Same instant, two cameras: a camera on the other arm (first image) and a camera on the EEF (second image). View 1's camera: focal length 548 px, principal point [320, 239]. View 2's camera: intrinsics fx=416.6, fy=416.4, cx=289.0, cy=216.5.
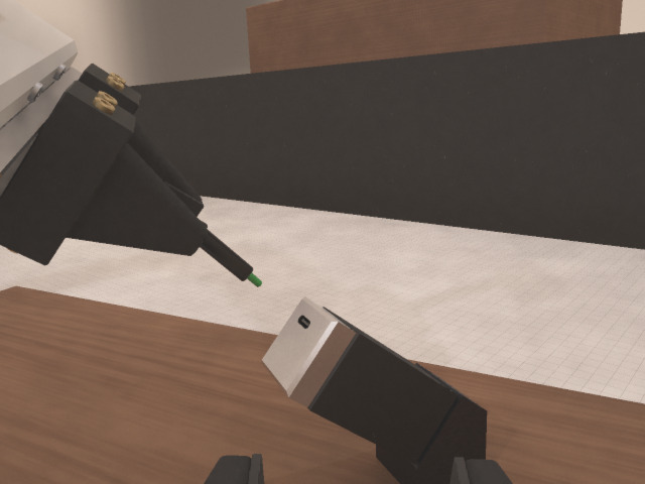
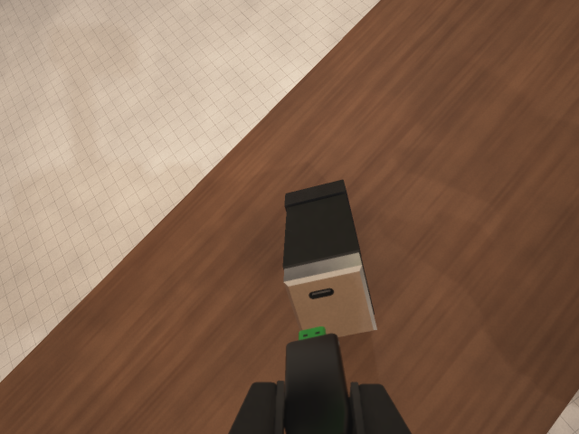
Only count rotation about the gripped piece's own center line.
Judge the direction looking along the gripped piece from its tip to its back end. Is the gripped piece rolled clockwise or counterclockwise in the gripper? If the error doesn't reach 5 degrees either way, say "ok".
clockwise
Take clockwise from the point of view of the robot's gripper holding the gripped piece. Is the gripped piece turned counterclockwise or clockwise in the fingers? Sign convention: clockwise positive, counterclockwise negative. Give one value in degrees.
-15
